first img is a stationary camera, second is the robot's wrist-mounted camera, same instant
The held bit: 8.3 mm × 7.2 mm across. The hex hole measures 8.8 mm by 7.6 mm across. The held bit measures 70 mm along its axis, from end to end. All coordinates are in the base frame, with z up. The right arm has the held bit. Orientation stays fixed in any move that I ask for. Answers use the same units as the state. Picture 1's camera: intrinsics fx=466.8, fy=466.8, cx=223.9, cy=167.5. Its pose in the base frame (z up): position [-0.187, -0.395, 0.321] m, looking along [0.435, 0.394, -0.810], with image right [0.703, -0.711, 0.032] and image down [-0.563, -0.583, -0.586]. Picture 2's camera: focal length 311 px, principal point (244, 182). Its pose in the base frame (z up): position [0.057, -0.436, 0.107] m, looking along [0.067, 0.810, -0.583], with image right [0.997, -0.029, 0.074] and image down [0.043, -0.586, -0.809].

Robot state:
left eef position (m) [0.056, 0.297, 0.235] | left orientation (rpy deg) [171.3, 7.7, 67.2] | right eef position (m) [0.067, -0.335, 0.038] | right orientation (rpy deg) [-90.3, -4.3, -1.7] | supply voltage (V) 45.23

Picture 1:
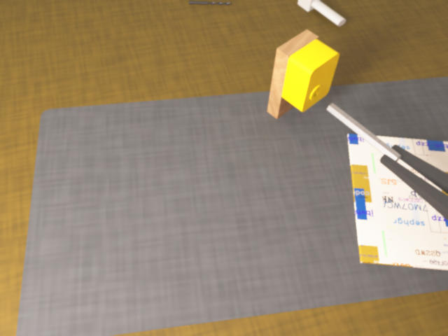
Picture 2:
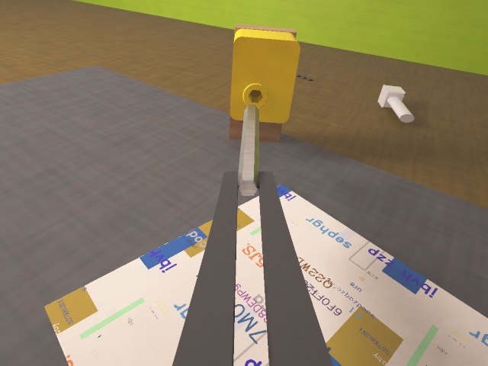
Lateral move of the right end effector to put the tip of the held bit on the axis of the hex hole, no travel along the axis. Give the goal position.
[0.069, -0.335, 0.040]
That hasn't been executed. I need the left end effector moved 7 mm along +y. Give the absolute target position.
[0.056, 0.304, 0.235]
